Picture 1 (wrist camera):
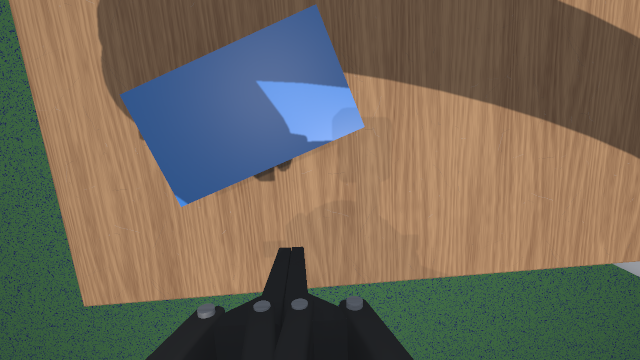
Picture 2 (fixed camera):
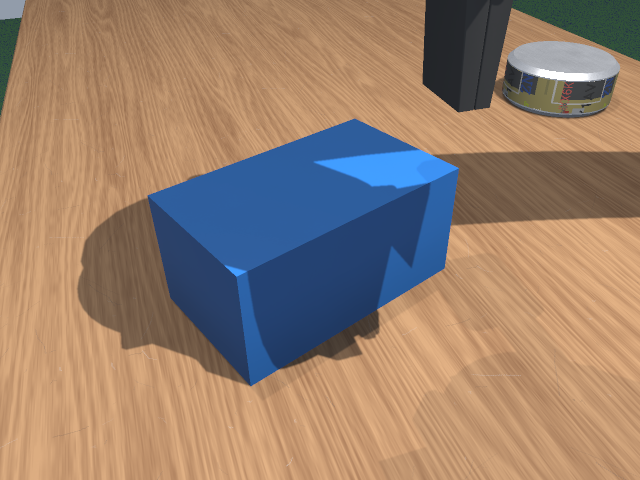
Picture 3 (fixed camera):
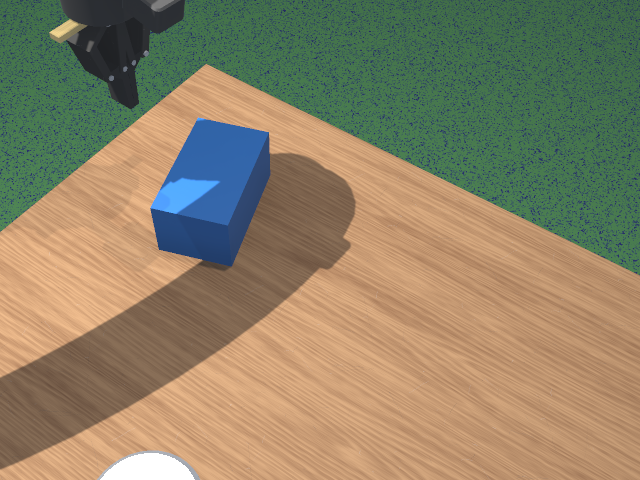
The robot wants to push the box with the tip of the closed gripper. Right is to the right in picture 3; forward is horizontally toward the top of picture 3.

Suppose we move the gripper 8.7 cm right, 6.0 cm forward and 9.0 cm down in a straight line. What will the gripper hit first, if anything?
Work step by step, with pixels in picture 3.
Path of the gripper's tip: (125, 100) to (235, 130)
Height above the table: 12.3 cm to 3.3 cm
After 9.9 cm, a finger hits the box at (198, 117).
Answer: The box
